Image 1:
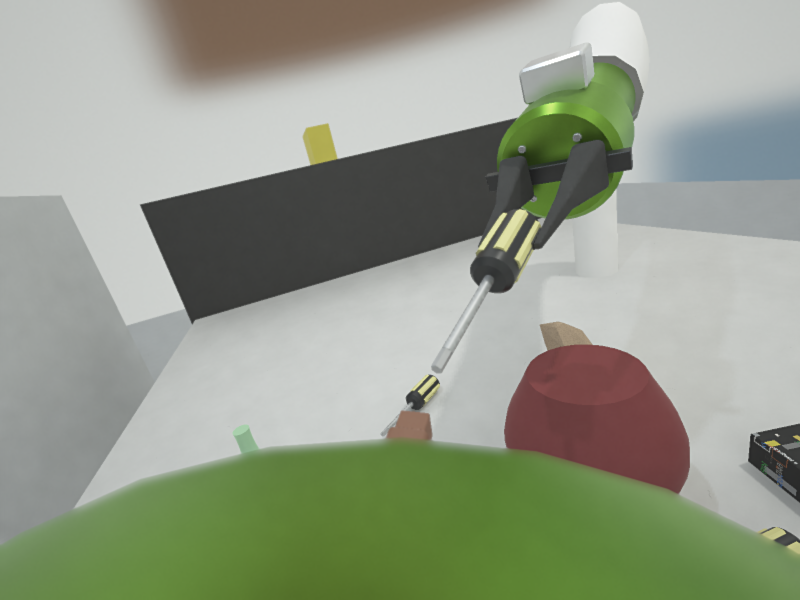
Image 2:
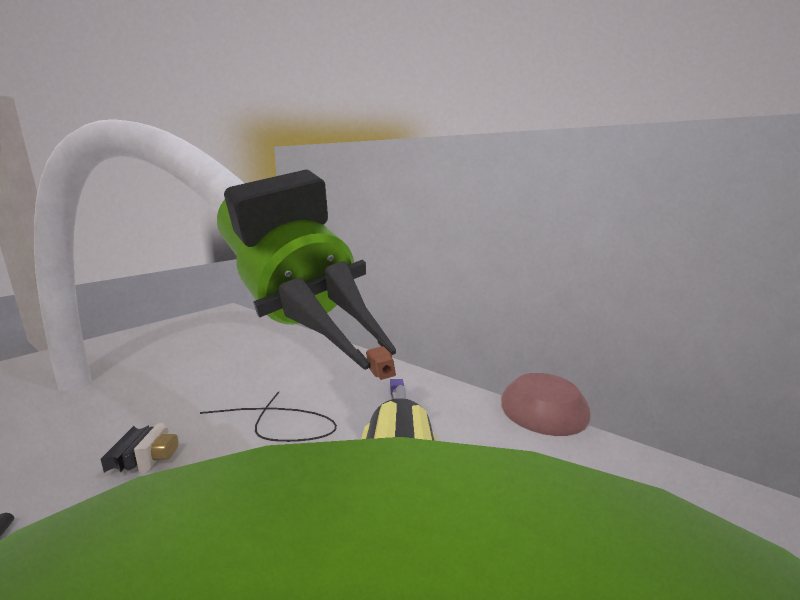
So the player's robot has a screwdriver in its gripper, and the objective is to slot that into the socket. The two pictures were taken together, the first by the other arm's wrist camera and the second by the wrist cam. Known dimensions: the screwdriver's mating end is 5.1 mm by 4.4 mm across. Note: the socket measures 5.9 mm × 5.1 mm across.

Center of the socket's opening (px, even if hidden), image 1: [416, 423]
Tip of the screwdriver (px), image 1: [435, 370]
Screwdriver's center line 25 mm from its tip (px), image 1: [461, 326]
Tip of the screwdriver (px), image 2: [400, 389]
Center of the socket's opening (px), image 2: [386, 369]
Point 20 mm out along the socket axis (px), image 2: [397, 381]
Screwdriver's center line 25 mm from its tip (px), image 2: [400, 402]
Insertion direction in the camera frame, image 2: [-0.31, -0.16, 0.94]
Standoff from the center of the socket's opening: 28.4 mm
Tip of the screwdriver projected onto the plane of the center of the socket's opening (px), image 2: [385, 371]
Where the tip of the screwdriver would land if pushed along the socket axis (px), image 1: [419, 425]

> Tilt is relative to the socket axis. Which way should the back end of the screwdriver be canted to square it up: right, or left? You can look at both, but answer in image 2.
It should be canted right.

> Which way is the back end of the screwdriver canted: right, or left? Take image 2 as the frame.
It's canted left.

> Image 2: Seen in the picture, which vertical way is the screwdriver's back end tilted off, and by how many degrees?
Up, 9.5°

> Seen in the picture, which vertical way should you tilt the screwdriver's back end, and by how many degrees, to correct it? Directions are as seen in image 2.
Down, 9.5°

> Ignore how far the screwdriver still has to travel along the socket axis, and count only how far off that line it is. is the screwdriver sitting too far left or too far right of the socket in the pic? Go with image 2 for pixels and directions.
too far left

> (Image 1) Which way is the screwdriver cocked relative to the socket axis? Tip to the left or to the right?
Left

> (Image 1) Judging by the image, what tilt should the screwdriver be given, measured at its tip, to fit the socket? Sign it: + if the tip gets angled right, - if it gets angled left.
11.8°
